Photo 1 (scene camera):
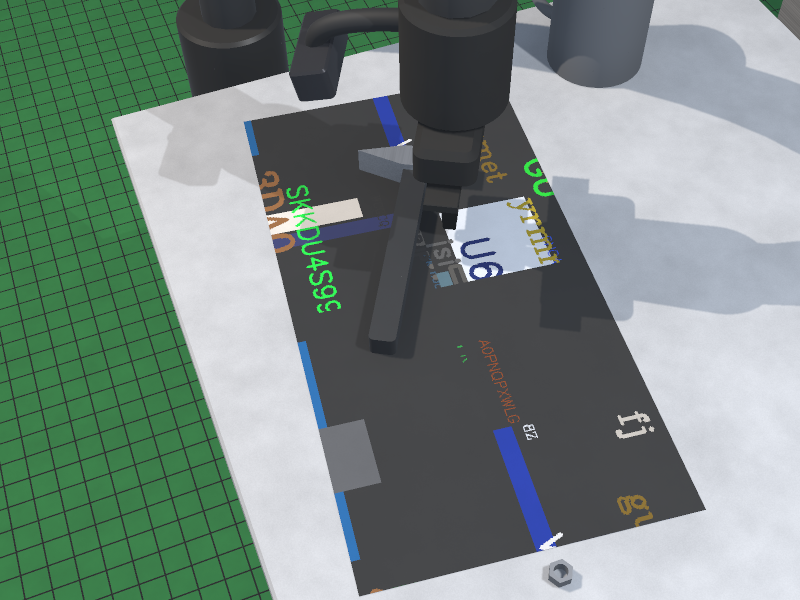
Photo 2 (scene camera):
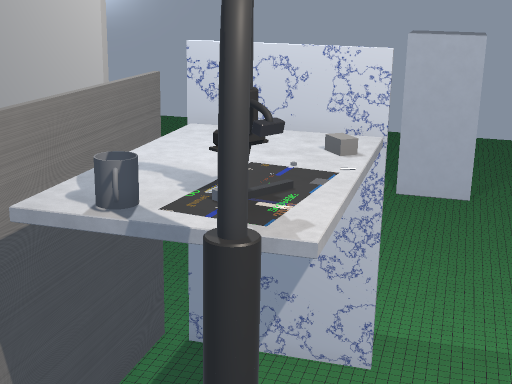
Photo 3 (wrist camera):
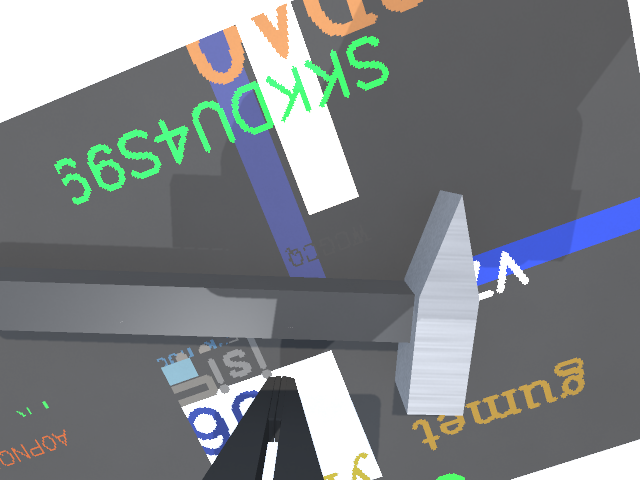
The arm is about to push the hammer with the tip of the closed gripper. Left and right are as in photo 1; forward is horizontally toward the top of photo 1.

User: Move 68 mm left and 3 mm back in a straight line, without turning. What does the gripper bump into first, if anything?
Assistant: The hammer
